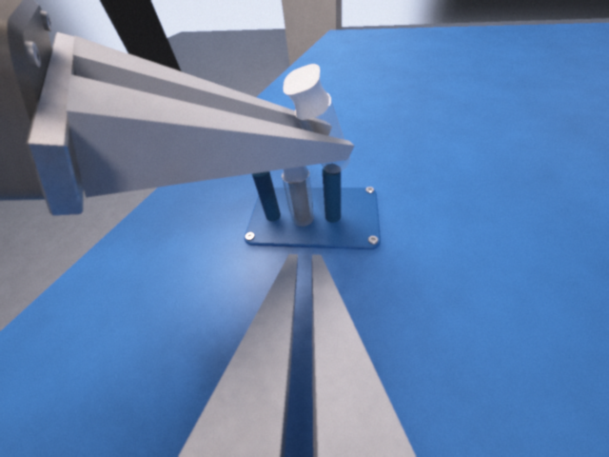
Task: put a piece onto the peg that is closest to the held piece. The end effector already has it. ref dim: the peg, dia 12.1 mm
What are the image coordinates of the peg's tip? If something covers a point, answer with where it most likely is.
(331, 167)

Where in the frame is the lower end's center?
(336, 161)

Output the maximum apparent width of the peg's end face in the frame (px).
13

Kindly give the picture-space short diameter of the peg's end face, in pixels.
8

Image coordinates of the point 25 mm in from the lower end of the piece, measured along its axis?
(323, 132)

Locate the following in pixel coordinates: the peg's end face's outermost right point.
(337, 166)

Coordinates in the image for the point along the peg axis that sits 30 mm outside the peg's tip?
(329, 121)

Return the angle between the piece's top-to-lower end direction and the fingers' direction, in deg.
43

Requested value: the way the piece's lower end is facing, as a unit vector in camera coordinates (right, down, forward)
[0.37, 0.42, 0.83]

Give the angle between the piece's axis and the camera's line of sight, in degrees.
43

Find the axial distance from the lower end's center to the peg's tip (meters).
0.003

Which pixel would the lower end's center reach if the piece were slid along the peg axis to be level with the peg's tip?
(336, 166)

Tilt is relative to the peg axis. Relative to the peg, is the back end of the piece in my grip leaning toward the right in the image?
No

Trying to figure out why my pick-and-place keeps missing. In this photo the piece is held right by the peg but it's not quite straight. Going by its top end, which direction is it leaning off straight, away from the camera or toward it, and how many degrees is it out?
Toward the camera, 14°

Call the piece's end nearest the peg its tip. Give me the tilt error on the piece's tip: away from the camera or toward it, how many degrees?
Away from the camera, 14°

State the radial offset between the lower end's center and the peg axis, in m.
0.003
